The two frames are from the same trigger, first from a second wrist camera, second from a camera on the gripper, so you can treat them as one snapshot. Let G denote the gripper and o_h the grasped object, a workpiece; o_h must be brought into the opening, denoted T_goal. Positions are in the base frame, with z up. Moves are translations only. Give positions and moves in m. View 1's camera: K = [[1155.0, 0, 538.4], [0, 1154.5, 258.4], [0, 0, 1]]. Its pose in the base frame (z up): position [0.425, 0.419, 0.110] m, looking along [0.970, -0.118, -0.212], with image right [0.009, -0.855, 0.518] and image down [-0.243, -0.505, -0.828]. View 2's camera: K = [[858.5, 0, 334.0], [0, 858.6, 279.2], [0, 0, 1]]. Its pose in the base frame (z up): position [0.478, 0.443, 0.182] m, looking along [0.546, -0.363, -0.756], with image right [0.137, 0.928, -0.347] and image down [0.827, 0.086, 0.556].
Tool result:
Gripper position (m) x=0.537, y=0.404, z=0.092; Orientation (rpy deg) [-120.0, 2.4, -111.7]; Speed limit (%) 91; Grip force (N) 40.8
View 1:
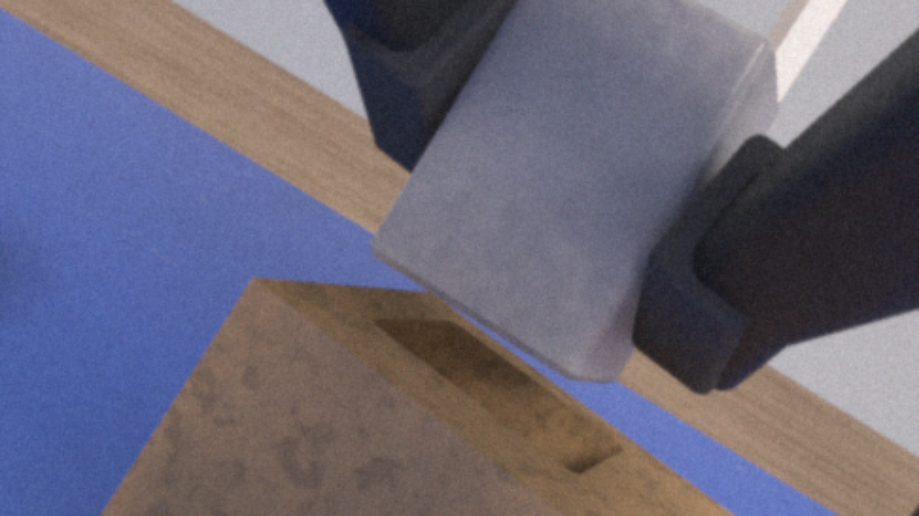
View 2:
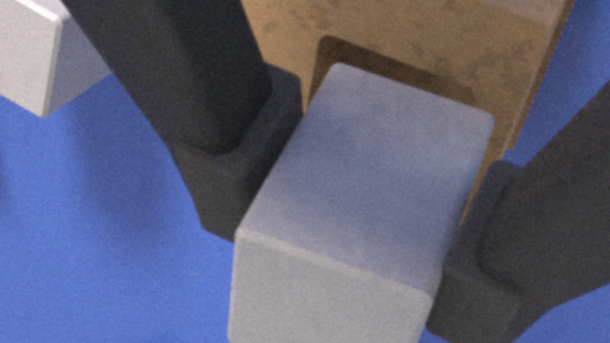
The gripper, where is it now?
x=0.537, y=0.404, z=0.092
